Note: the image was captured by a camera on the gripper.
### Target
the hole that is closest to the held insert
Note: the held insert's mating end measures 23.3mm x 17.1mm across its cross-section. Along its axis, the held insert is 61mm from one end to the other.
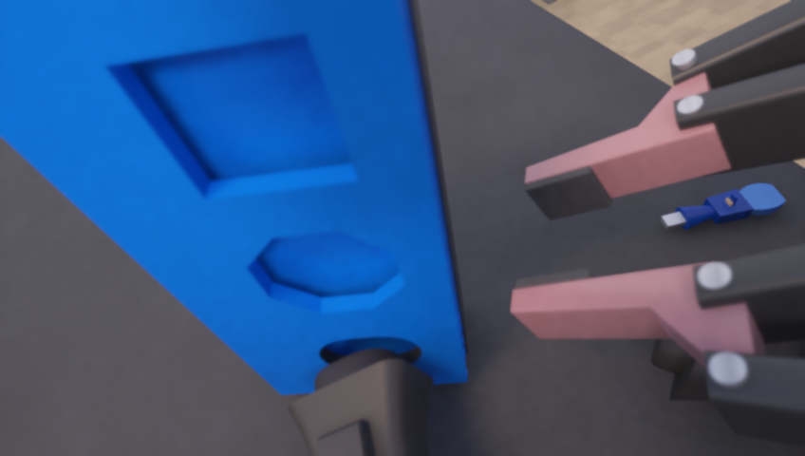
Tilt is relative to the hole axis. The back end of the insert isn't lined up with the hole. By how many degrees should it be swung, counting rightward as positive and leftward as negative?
-11°

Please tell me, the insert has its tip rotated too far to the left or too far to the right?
Too far to the left.

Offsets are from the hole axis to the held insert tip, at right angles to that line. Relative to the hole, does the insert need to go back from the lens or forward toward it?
Forward toward the lens, 4 mm.

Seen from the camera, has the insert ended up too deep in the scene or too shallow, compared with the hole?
Too deep

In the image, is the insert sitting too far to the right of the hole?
No

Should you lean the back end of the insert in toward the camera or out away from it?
away

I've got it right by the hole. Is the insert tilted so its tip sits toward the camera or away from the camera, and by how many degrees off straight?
Tip away from the camera, 4°

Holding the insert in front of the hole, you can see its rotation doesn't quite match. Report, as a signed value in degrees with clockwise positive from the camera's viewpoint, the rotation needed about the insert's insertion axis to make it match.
+20 degrees

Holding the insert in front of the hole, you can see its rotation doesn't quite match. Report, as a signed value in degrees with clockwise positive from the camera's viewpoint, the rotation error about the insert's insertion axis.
-20 degrees
